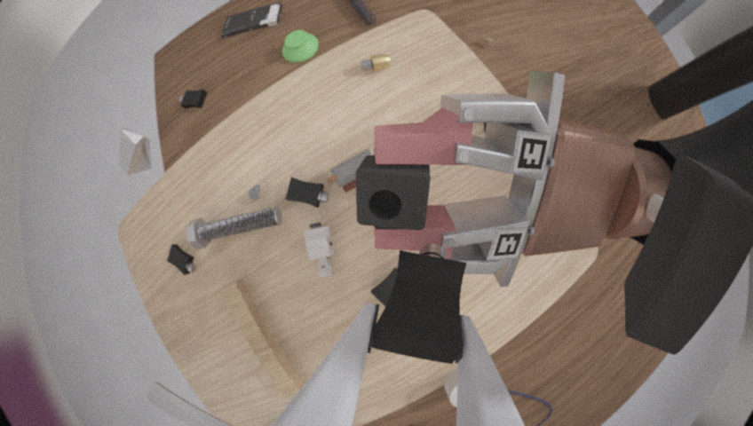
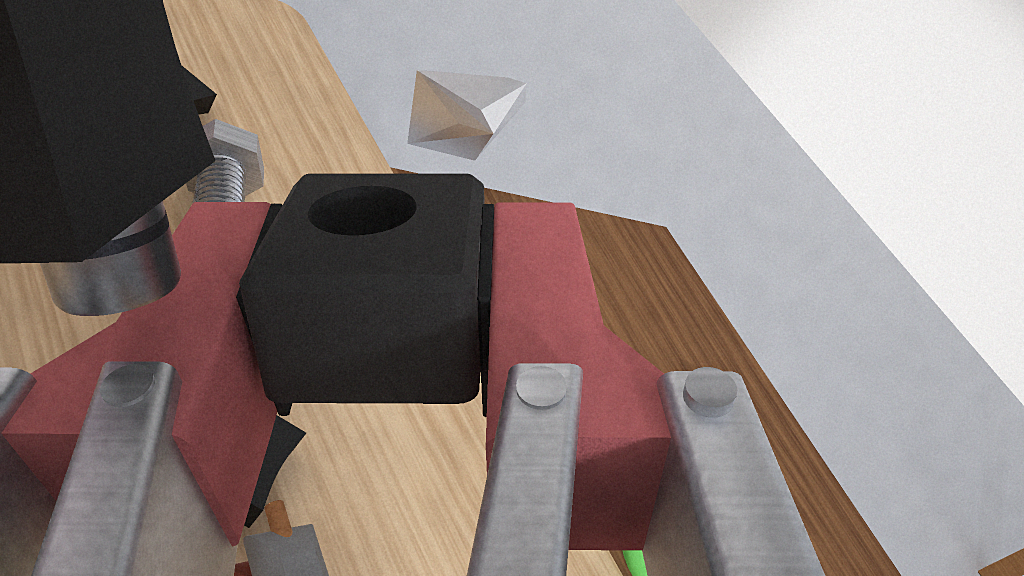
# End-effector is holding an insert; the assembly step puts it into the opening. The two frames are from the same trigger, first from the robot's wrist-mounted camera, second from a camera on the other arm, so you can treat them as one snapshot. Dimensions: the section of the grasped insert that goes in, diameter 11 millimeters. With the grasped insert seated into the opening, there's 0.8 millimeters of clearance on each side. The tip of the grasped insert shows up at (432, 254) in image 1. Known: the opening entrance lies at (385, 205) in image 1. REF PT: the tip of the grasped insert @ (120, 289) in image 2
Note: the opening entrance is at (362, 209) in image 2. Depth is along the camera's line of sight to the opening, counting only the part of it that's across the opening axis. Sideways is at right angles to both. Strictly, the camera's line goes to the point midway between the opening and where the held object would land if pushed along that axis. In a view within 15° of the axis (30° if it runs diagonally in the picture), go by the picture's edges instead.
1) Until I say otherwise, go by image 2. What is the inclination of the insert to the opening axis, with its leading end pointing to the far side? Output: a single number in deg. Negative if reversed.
-7
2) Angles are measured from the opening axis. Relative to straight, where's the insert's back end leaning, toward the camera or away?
It's leaning away from the camera.
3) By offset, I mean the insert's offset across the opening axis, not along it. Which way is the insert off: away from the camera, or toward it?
toward
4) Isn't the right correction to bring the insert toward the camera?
No
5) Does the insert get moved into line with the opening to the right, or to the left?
right
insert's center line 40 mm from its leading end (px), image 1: (417, 339)
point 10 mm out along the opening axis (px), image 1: (381, 219)
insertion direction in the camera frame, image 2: [0.01, 0.84, 0.55]
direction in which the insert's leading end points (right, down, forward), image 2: [0.04, 0.89, 0.45]
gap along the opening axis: 2 mm
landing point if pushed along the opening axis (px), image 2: (125, 305)
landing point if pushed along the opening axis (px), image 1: (432, 251)
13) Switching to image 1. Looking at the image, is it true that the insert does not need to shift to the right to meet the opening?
Yes
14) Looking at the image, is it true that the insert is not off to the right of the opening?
No
